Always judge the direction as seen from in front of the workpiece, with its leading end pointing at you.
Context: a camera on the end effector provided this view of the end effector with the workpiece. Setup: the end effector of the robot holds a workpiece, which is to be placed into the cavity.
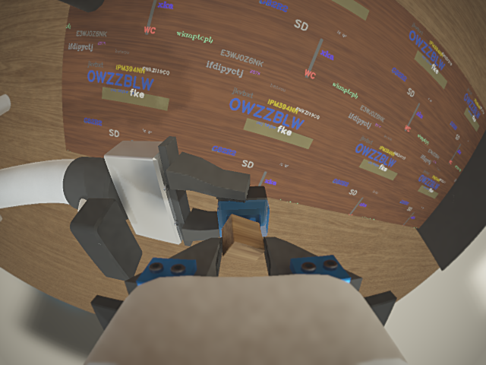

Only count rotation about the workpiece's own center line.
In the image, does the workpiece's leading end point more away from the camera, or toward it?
Away

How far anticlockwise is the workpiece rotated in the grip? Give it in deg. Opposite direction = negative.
+29
